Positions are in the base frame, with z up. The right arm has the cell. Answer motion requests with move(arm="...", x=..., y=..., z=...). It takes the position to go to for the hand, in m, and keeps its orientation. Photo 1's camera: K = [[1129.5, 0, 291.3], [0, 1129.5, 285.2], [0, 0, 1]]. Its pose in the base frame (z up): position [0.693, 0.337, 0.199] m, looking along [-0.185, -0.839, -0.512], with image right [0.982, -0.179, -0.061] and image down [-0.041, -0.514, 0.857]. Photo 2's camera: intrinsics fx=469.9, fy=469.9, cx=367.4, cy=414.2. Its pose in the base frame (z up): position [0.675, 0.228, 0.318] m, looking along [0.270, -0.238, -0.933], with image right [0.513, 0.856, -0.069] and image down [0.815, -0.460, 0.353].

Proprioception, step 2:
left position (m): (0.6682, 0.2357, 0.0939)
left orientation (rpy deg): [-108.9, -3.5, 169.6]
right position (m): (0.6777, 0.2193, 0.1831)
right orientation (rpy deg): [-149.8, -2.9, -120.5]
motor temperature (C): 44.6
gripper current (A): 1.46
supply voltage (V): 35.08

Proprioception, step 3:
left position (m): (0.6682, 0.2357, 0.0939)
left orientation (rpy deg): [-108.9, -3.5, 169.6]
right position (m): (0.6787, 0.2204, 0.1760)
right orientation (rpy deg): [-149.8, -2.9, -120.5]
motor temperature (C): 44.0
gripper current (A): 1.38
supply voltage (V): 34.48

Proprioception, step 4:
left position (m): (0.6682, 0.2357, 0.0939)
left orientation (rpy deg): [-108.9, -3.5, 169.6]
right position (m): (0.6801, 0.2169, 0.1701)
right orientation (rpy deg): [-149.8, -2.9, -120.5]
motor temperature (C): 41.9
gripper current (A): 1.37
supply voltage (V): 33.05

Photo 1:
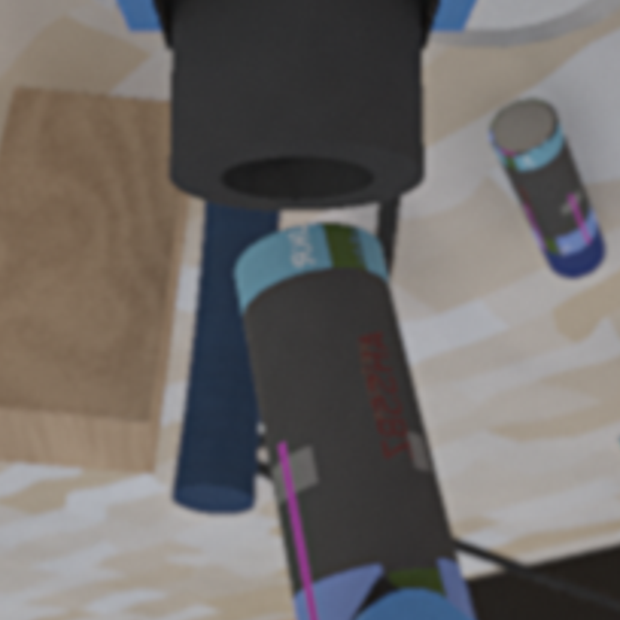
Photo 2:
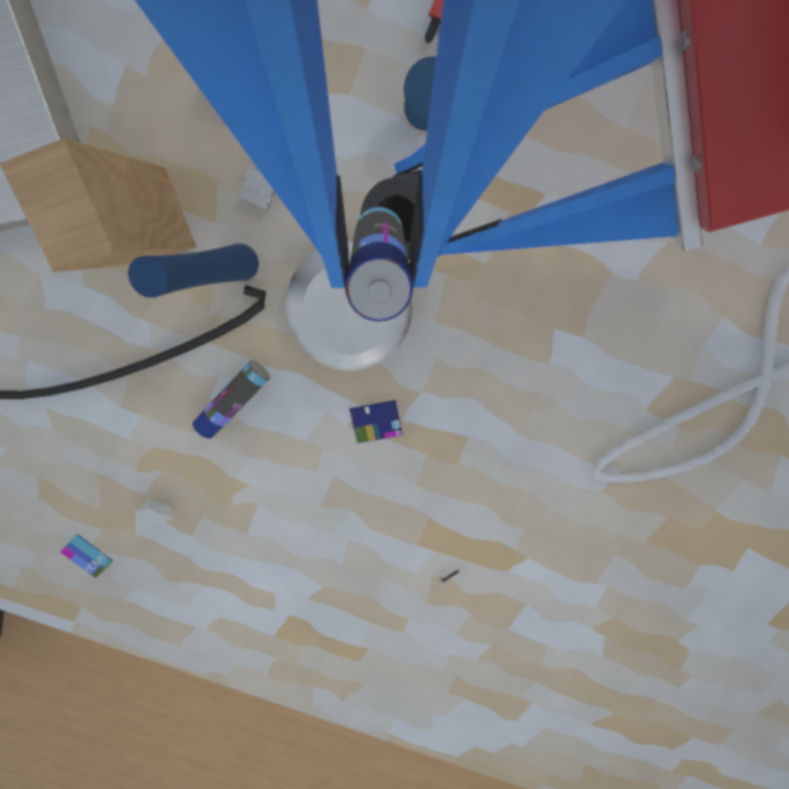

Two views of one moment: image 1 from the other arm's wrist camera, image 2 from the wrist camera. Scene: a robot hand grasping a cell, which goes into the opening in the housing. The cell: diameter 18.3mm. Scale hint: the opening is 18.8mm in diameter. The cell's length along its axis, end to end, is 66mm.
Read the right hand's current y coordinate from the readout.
0.2169
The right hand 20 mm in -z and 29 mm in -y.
move(arm="right", x=0.6801, y=0.1879, z=0.1501)
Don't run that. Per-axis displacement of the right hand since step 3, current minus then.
(0.0014, -0.0035, -0.0059)
